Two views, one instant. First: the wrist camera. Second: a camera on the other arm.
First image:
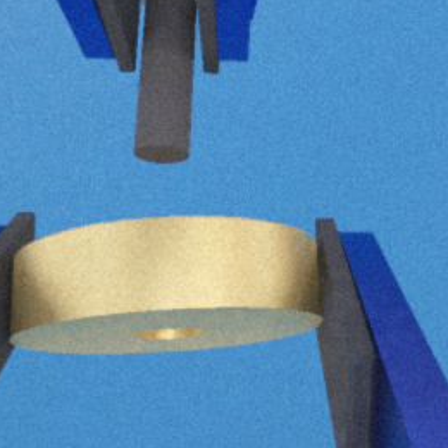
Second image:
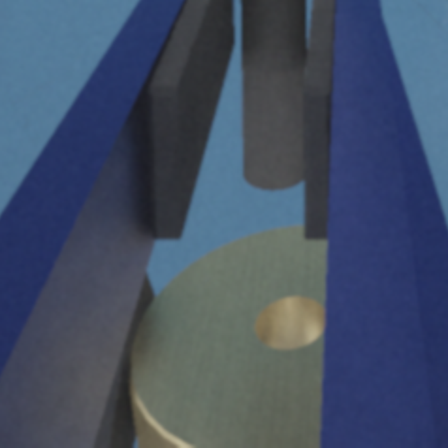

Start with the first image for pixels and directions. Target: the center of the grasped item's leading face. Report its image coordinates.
(167, 254)
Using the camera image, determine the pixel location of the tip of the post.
(161, 154)
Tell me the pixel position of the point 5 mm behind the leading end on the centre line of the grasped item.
(168, 296)
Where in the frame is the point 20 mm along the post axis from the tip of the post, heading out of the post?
(151, 306)
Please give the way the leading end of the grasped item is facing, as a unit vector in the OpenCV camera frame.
[-0.07, -0.90, 0.44]
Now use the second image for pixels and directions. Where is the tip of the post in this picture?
(275, 171)
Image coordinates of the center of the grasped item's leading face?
(291, 322)
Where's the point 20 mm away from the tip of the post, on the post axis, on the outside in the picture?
(276, 328)
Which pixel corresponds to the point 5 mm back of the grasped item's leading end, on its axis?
(295, 362)
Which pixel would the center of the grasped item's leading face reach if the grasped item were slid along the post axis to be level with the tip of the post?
(290, 200)
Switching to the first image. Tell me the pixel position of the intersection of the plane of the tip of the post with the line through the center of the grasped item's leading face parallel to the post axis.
(174, 140)
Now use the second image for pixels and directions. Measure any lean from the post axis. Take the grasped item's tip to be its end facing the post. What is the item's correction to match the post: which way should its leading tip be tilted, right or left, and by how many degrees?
Right, 5 degrees
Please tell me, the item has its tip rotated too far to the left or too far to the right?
Too far to the left.
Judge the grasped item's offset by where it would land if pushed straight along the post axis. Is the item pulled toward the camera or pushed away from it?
pulled
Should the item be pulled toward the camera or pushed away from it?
pushed
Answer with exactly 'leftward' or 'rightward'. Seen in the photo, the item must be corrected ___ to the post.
leftward
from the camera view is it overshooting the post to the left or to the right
to the right
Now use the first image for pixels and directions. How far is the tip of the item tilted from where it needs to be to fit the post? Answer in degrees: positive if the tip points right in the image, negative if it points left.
-5°
